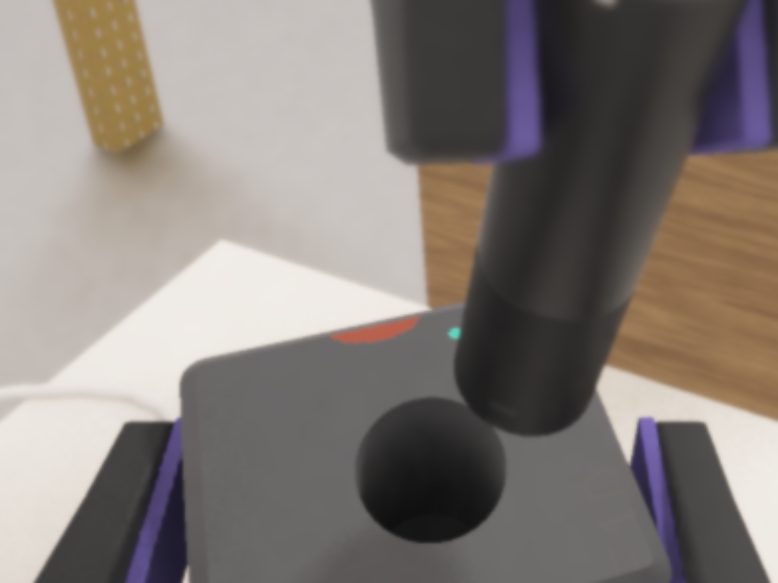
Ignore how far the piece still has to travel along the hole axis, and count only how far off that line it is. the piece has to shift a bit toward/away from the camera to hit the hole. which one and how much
toward, 2.9 mm
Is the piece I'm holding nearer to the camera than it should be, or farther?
It's farther than it should be.
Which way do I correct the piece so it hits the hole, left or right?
left
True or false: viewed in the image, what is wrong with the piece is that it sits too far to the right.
True
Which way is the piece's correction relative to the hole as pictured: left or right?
Left
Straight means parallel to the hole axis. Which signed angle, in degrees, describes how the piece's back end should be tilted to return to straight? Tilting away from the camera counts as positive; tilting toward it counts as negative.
-1.9°
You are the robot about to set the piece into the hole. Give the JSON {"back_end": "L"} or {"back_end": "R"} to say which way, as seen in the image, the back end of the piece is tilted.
{"back_end": "R"}
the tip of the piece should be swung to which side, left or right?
right
